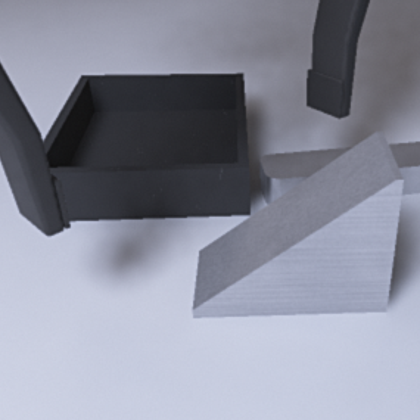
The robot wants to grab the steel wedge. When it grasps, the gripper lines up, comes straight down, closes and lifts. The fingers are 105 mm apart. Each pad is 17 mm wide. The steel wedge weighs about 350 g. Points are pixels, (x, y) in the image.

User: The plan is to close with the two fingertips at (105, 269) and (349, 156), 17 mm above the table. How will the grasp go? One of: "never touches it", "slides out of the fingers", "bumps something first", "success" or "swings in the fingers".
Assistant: slides out of the fingers
